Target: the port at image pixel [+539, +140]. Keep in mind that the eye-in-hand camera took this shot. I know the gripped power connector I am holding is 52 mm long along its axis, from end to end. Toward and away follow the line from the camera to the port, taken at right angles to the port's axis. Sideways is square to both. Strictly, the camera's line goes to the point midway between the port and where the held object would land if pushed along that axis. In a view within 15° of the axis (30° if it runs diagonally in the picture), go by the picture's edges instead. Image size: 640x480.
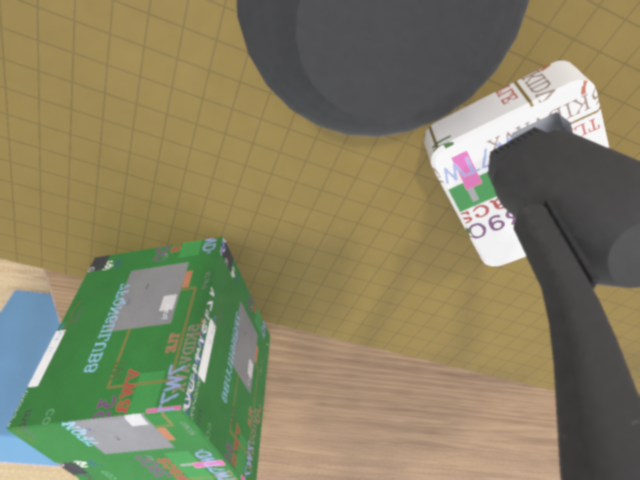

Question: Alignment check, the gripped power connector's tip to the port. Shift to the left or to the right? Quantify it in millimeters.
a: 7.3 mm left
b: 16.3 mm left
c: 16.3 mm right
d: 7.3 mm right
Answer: d

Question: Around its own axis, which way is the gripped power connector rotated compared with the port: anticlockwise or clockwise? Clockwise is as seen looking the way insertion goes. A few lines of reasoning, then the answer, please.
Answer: Across its tip, its midline runs from (488, 177) to (551, 143)
Matched to the port, that would run from (489, 178) to (551, 142)
So it's rolled about 2° clockwise
Final answer: clockwise

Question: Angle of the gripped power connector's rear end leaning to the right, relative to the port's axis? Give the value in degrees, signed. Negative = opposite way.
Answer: 13

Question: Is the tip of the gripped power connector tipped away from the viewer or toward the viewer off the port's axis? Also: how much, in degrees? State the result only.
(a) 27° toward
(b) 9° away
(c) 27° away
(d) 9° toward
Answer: b

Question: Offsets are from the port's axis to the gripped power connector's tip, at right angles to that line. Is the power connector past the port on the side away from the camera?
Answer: No

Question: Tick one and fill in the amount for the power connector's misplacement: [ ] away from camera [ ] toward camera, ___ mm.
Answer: Toward camera, 11.4 mm

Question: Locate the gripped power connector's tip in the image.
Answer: (520, 160)

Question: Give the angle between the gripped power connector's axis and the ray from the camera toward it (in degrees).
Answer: 32°

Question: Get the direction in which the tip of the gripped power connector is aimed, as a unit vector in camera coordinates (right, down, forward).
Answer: [-0.07, -0.45, 0.89]

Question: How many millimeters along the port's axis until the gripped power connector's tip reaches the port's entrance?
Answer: 17.7 mm

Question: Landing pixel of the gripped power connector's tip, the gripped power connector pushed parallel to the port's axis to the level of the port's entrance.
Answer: (501, 129)

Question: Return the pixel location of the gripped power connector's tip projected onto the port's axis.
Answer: (562, 172)
